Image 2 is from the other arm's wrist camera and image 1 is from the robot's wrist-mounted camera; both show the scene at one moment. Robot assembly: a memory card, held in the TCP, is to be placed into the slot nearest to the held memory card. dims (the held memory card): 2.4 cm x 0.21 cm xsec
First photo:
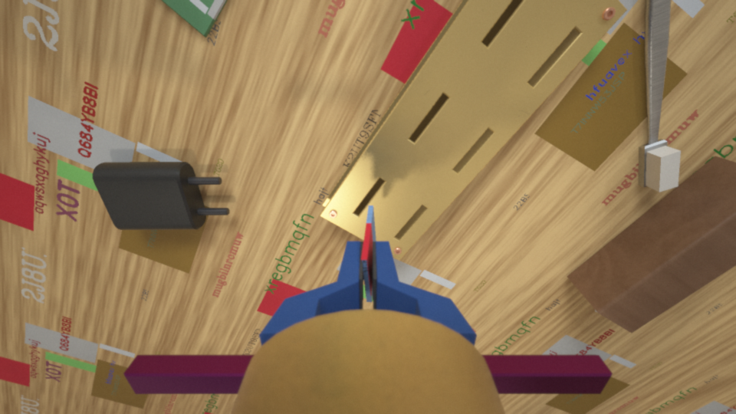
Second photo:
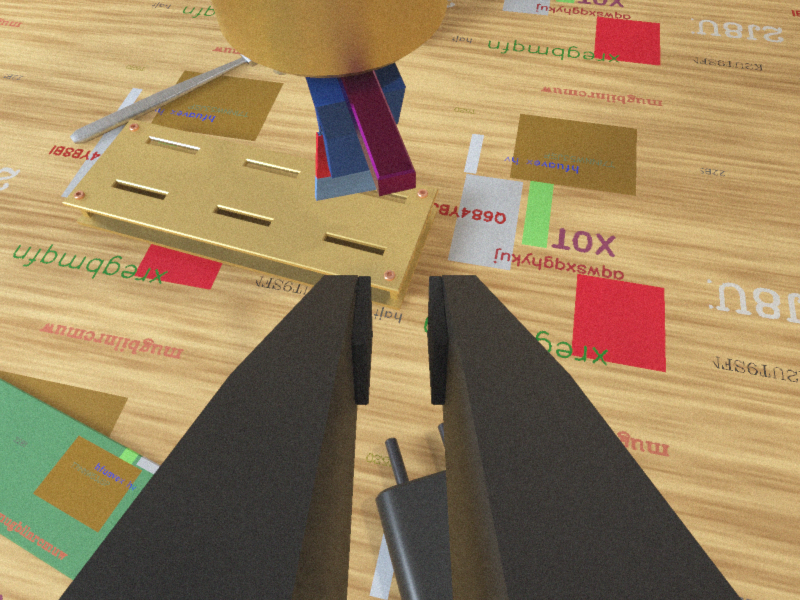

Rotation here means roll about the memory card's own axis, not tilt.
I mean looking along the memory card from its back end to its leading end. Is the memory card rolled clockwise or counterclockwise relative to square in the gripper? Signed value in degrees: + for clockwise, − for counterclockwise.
-4
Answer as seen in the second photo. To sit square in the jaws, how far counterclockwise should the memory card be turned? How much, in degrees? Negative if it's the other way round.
-4
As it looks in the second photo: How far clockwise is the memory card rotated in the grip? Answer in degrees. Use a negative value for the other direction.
-4
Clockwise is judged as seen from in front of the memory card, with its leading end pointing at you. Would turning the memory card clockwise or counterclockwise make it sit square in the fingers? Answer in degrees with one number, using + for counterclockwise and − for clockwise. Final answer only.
4
